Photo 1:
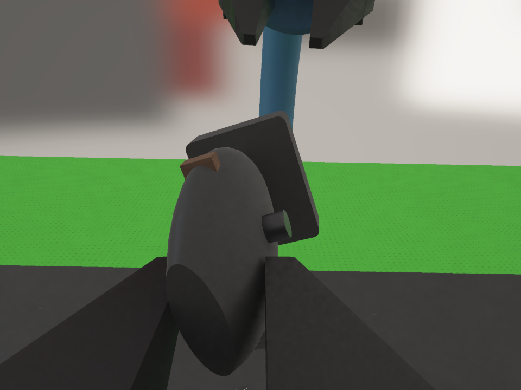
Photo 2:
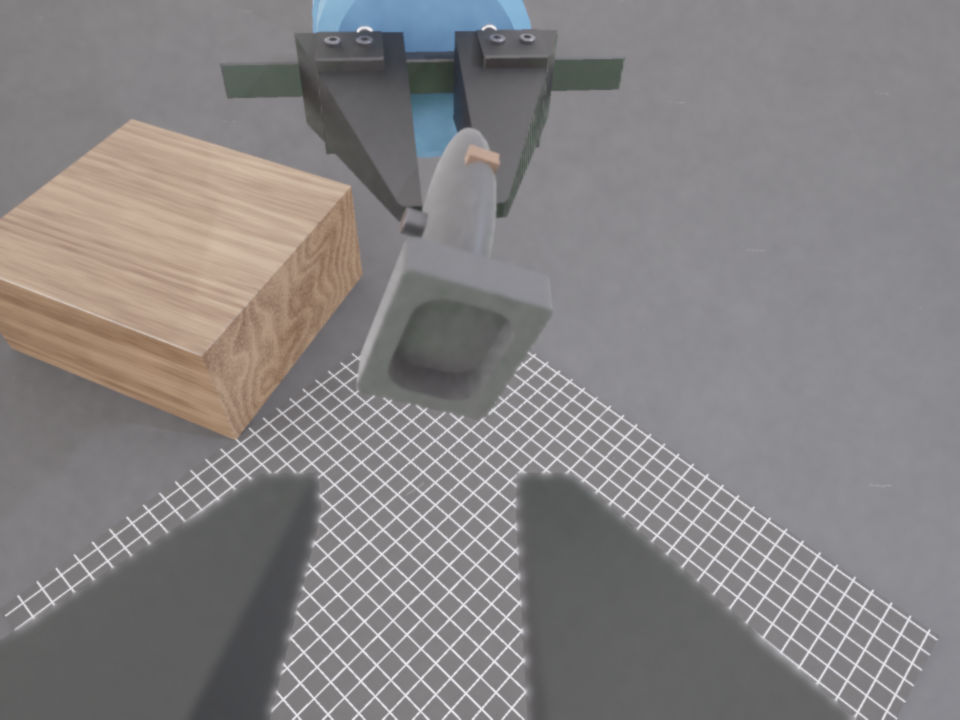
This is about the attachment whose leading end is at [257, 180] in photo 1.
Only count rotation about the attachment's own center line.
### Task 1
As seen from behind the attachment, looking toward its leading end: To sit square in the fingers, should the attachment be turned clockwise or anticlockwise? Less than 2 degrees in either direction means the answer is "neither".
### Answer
Clockwise
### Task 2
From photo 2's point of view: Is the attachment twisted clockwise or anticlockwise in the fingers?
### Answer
Clockwise
